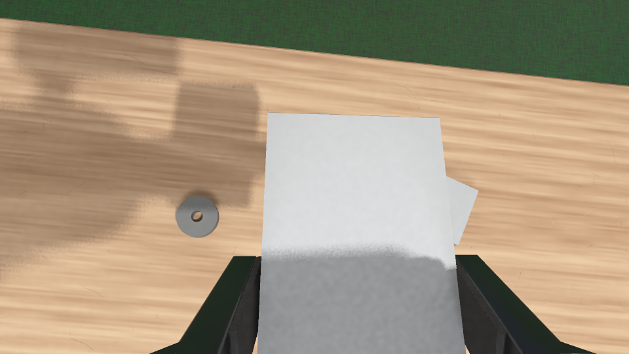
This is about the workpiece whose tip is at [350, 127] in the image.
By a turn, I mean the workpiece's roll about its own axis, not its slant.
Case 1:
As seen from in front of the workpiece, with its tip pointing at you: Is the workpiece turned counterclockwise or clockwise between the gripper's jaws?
Counterclockwise
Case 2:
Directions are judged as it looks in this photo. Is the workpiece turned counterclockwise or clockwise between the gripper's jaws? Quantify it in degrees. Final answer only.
5° clockwise
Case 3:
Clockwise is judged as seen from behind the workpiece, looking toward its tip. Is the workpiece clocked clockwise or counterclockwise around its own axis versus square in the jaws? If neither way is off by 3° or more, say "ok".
Clockwise
